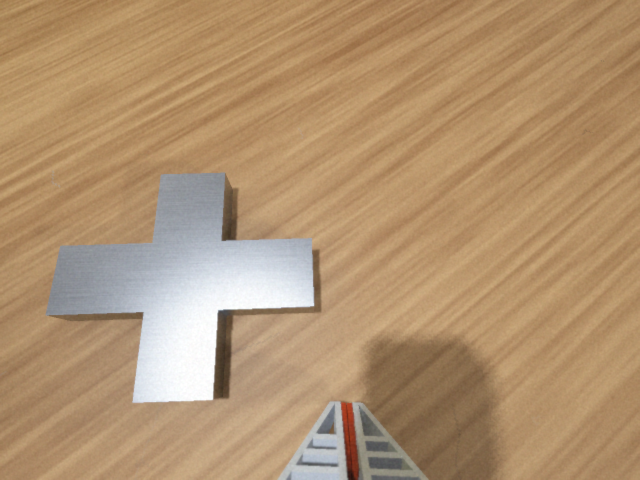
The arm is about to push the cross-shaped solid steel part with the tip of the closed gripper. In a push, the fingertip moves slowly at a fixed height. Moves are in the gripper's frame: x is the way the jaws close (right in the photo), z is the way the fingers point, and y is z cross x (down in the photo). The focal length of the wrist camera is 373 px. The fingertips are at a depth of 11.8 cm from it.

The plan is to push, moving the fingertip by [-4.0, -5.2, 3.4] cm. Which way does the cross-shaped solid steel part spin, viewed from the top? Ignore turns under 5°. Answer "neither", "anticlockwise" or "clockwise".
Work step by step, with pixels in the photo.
The push goes from [345, 410] to [240, 225].
In the photo, it goes mostly up.
The center of mass is at [190, 280].
The push's line passes right of the center of mass.
Pushing up, right of the center of mass, turns it counterclockwise.
Answer: anticlockwise
